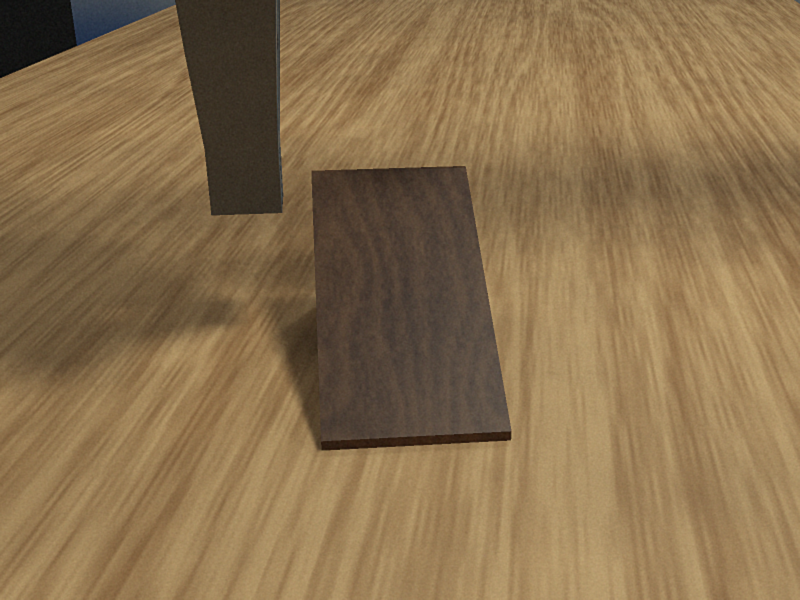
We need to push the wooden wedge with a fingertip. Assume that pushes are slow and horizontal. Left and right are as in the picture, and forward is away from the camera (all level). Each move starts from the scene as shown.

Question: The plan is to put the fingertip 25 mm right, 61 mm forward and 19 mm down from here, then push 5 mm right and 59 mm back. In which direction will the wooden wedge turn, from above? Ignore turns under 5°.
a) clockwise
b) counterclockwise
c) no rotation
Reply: b

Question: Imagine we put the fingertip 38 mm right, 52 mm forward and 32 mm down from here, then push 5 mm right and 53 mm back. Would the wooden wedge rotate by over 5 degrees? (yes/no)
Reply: no

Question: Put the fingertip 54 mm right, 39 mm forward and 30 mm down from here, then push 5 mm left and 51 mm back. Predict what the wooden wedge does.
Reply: It slides along with almost no turn.

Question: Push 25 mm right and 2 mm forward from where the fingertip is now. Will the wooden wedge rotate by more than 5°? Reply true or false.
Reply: true

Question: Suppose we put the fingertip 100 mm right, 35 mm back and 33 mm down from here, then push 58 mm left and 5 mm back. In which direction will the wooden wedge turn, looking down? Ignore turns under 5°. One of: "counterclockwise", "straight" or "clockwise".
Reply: clockwise

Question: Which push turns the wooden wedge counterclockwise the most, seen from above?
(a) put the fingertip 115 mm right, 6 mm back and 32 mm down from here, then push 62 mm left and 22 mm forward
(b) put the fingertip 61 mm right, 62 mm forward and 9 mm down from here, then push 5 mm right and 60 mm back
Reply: (a)

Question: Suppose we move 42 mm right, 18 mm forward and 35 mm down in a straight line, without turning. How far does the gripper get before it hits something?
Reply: About 13 mm

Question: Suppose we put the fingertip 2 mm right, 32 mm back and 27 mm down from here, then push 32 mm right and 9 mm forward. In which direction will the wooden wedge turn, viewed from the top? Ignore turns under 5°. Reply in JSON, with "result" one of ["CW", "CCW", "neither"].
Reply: {"result": "neither"}

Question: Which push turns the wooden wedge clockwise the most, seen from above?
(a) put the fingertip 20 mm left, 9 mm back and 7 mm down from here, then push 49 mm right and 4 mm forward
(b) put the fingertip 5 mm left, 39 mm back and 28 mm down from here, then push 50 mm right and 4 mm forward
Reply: (a)

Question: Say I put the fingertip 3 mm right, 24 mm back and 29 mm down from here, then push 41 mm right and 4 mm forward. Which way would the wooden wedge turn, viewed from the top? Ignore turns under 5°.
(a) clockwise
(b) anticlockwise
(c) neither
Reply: c

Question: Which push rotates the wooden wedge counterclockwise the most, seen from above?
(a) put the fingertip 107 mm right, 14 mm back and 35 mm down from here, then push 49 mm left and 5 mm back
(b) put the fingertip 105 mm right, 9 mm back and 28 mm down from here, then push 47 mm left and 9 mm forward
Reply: (b)
